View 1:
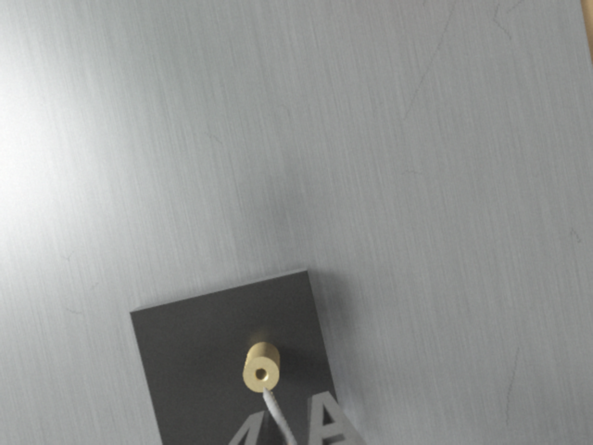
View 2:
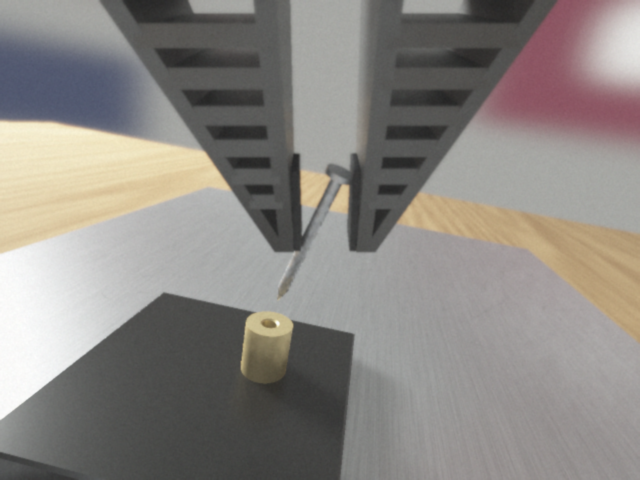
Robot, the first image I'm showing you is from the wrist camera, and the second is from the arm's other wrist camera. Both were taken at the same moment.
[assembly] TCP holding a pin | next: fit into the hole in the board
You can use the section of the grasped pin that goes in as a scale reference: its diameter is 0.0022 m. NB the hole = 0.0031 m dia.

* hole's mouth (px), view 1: (261, 374)
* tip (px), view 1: (264, 387)
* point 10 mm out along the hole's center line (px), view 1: (258, 393)
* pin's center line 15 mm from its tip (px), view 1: (283, 429)
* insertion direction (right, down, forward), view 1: [-0.03, -0.02, 1.00]
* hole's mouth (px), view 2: (269, 323)
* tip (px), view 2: (277, 300)
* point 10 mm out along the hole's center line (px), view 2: (276, 277)
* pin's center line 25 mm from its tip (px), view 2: (331, 192)
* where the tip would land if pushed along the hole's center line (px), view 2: (273, 326)
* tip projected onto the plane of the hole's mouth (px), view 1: (265, 376)
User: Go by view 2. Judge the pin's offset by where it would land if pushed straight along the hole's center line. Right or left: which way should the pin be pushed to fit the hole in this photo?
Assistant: It should be pushed to the left.
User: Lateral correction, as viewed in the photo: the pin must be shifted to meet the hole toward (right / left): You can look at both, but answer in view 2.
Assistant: Left
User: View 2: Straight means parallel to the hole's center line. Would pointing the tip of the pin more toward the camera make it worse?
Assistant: No
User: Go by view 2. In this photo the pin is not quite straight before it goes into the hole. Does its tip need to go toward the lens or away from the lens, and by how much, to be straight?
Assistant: Toward the lens, 14.6°
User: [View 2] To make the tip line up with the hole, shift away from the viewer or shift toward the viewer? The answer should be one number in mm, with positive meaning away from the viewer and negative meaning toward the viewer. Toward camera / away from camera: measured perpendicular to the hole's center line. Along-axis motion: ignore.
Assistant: +1
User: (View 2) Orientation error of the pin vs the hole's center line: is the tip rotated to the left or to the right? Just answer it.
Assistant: left
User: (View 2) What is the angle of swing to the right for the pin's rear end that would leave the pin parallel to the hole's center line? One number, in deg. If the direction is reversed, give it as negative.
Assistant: -14.0
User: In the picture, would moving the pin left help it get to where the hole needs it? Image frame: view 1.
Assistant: Yes
